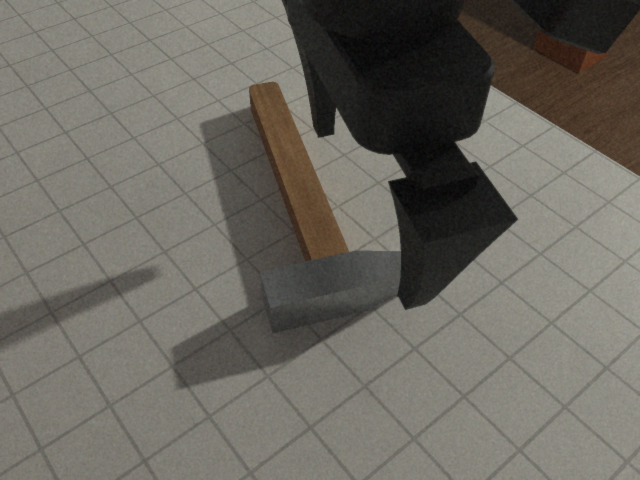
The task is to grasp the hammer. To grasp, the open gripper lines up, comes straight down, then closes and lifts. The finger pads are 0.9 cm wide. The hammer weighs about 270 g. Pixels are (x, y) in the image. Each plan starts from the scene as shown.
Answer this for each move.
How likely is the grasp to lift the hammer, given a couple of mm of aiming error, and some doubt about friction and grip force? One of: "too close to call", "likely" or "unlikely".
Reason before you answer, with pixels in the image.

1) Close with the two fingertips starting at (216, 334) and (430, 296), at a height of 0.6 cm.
Way in: clear.
The fingers overlap it by 1.6 cm from their tips.
They meet a corner or a slope.
That's too steep for friction to hold.
Answer: unlikely

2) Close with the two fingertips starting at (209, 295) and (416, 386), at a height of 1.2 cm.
Way in: clear.
The fingers overlap it by 1.0 cm from their tips.
They only catch its edge, so the first finger pushes it aside.
Answer: unlikely

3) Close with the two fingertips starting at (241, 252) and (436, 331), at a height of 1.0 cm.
Way in: clear.
The fingers overlap it by 1.2 cm from their tips.
Width at the pads: 3.8 cm
Once gripped, the pads press on it about 30° from head-on.
Weight: about 270 g
Center of mass: (328, 272), 0.9 cm horizontally from the middle of where it's gripped
The pads can hold that.
Answer: likely
